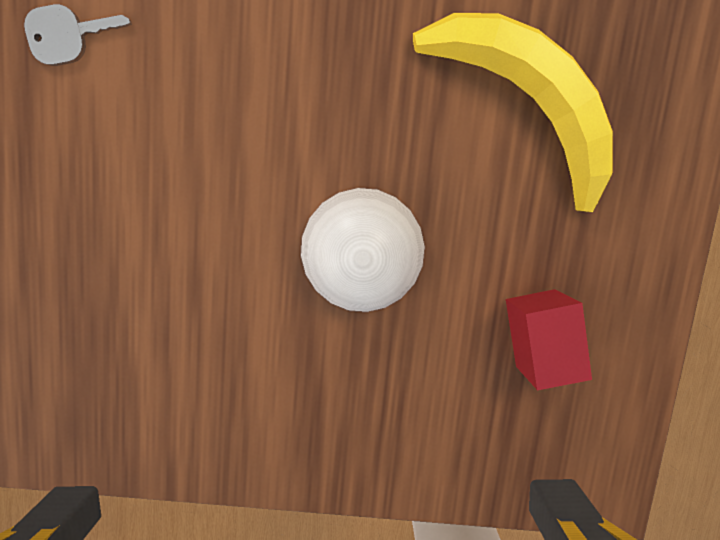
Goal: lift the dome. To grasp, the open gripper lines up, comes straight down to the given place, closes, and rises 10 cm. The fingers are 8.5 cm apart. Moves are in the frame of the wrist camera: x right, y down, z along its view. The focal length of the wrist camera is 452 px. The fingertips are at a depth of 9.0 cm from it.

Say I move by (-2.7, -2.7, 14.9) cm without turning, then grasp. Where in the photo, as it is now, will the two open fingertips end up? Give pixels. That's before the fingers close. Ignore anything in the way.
(210, 307) and (371, 304)

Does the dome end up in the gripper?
No

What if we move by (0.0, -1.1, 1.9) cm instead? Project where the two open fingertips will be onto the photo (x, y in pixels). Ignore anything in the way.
(145, 417) and (499, 412)

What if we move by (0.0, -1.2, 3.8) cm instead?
(178, 389) and (478, 384)
